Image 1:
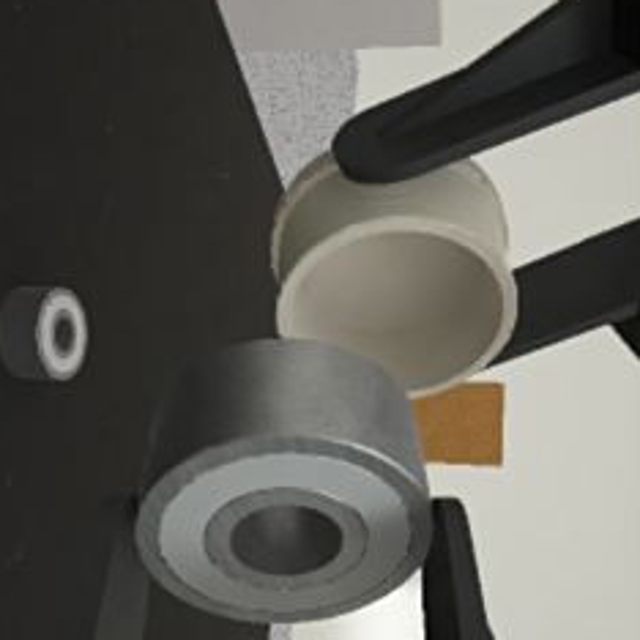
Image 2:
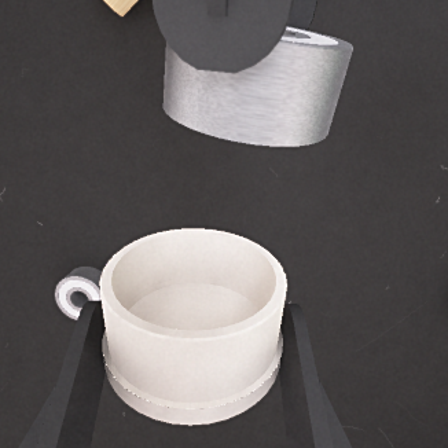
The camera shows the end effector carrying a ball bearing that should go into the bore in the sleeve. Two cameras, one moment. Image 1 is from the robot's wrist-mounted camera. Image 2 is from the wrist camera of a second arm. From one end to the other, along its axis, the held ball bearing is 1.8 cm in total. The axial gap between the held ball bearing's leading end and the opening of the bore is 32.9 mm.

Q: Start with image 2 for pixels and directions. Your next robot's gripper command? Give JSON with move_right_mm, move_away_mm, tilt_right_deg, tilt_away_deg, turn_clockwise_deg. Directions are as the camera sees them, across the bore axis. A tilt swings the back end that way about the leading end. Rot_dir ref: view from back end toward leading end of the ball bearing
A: {"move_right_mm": -10.0, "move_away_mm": -16.4, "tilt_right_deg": -5, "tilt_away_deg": 3, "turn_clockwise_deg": 0}
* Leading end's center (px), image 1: [287, 443]
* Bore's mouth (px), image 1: [396, 320]
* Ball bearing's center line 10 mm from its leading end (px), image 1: [287, 496]
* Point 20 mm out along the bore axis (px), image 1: [405, 403]
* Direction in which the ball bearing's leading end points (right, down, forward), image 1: [-0.07, -0.66, 0.74]
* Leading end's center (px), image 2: [246, 115]
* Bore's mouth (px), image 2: [195, 272]
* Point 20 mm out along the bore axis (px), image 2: [196, 194]
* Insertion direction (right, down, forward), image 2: [-0.05, 0.85, 0.52]
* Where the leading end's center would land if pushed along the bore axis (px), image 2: [236, 239]
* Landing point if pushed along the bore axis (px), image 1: [292, 294]
